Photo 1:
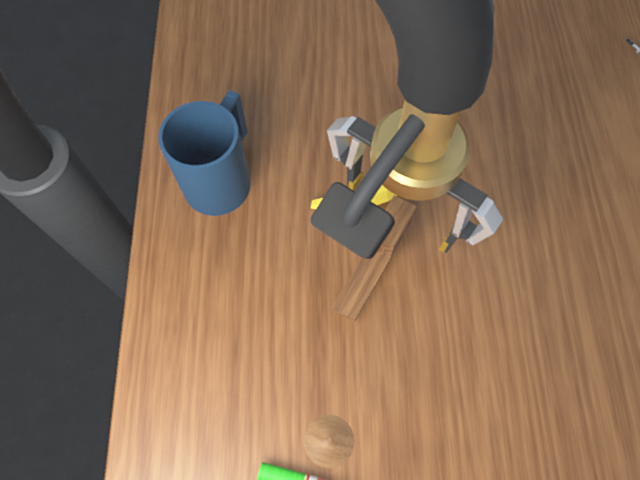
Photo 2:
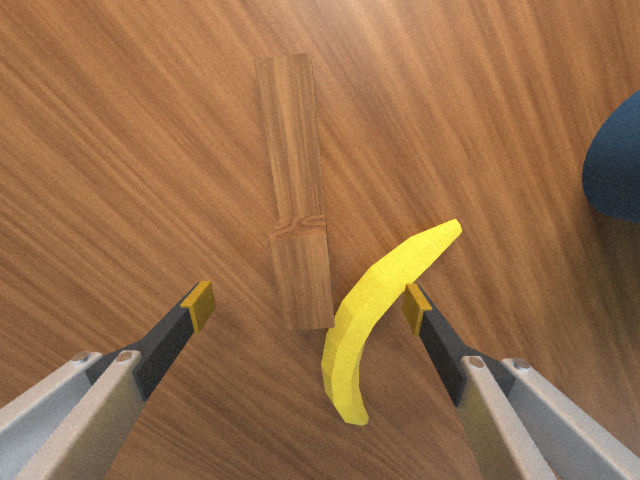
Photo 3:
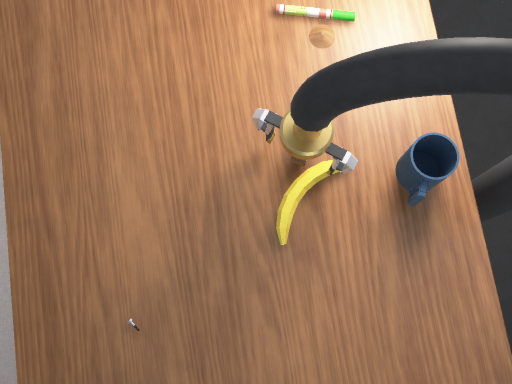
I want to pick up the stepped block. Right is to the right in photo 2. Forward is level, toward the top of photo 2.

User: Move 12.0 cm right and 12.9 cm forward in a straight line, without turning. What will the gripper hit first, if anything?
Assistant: The stepped block
